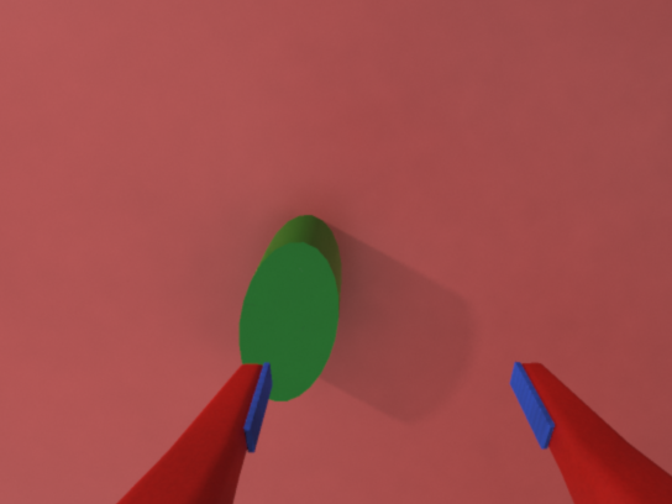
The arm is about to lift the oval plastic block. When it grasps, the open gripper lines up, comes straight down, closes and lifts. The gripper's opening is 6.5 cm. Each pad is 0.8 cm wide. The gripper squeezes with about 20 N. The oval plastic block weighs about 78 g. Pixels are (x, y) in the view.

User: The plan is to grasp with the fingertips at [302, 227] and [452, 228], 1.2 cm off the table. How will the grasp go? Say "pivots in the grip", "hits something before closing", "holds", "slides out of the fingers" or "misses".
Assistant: hits something before closing
